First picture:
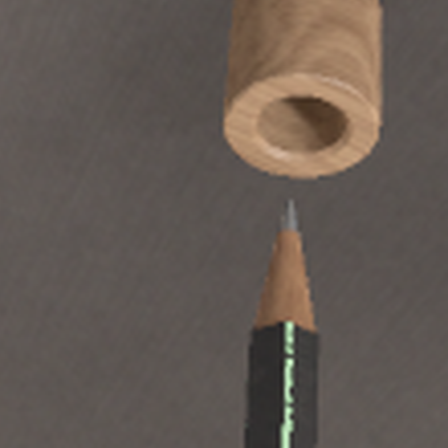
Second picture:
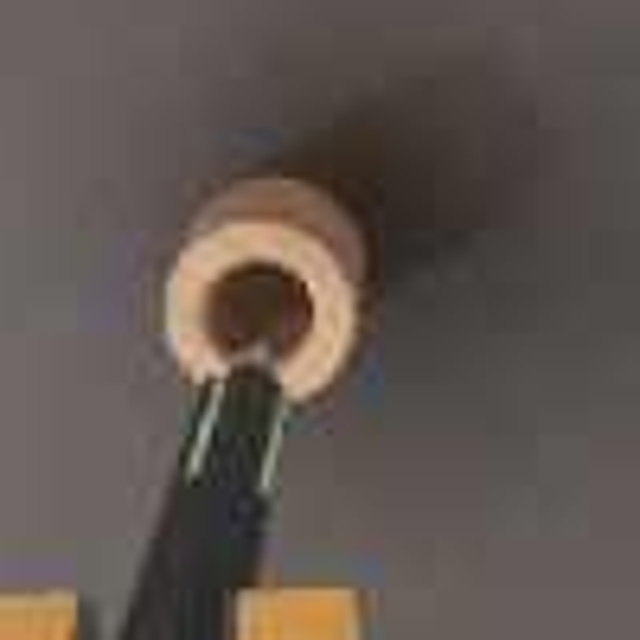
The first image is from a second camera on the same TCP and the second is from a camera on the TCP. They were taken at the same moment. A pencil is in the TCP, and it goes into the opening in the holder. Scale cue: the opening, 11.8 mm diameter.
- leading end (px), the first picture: [289, 203]
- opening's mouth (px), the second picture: [260, 314]
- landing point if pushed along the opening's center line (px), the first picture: [292, 130]
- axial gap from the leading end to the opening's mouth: 13 mm
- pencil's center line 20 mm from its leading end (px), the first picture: [284, 329]
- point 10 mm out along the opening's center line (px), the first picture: [298, 185]
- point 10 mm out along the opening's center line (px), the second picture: [253, 339]
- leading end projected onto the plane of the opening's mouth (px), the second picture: [270, 314]
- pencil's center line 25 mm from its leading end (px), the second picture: [243, 418]

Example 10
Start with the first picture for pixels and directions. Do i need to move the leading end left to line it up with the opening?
no

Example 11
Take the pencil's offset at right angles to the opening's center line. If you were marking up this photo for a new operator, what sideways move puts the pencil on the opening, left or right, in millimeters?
Right, 1 mm
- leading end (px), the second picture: [262, 346]
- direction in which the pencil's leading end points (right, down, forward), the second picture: [0.02, -0.33, 0.94]
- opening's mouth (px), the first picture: [301, 129]
